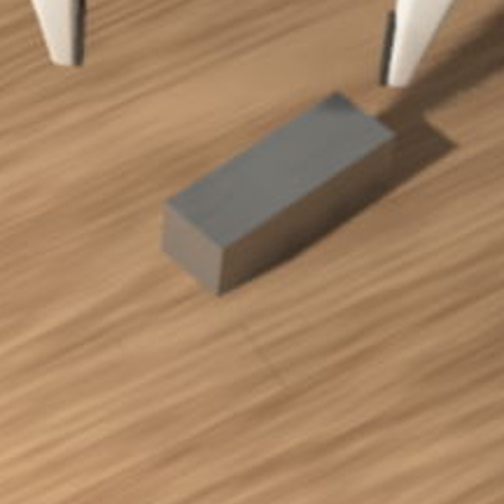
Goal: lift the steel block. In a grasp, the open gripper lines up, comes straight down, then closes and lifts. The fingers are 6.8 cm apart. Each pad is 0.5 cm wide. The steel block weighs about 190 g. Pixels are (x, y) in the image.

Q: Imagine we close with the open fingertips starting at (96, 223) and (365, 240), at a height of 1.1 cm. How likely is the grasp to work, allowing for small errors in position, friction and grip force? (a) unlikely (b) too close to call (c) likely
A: b
